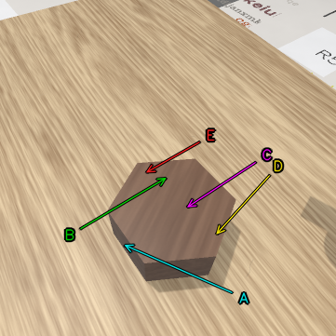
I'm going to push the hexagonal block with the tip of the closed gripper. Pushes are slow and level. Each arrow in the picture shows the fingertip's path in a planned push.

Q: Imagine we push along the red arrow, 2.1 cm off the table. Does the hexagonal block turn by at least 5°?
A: Yes
